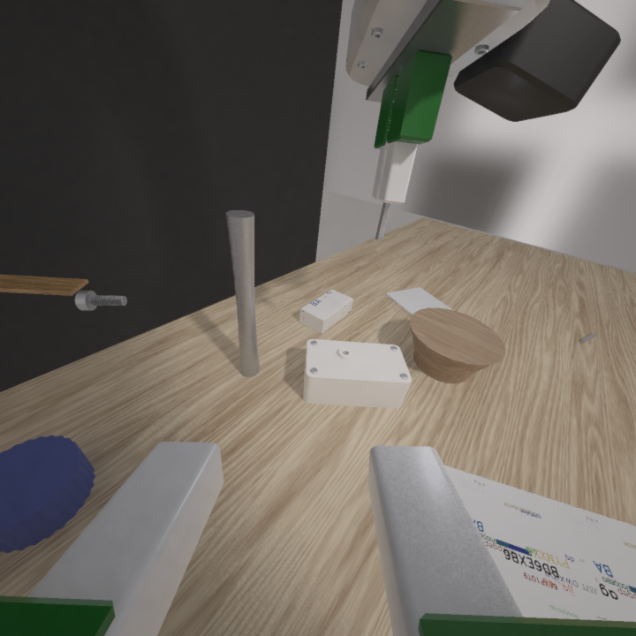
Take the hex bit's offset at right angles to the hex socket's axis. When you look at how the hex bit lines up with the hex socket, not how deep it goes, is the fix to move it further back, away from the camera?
No
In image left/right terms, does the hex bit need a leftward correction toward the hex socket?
Yes
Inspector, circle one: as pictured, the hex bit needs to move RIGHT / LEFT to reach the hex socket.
Left
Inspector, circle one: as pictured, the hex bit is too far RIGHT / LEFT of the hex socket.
Right
